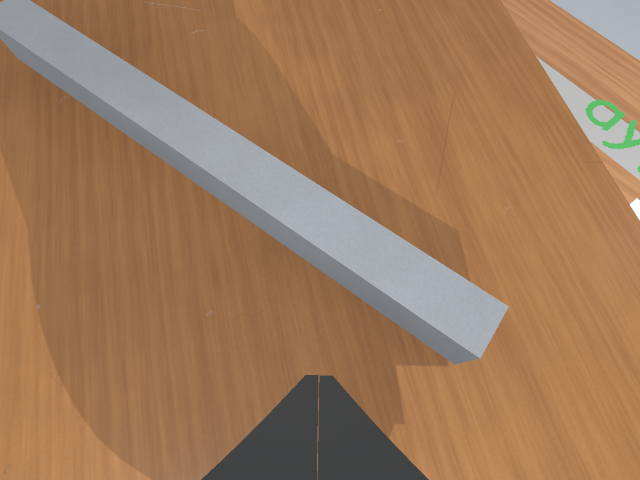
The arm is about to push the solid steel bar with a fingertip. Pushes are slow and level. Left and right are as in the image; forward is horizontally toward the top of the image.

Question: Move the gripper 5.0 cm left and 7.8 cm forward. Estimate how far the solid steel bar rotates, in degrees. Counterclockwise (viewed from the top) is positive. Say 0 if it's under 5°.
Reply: 0

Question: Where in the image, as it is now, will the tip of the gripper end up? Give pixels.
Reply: (175, 152)

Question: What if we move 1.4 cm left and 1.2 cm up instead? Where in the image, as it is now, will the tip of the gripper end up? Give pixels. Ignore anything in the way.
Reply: (260, 390)

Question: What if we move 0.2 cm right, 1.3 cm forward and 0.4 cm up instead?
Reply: (326, 339)

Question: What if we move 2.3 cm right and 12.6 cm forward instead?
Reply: (377, 50)
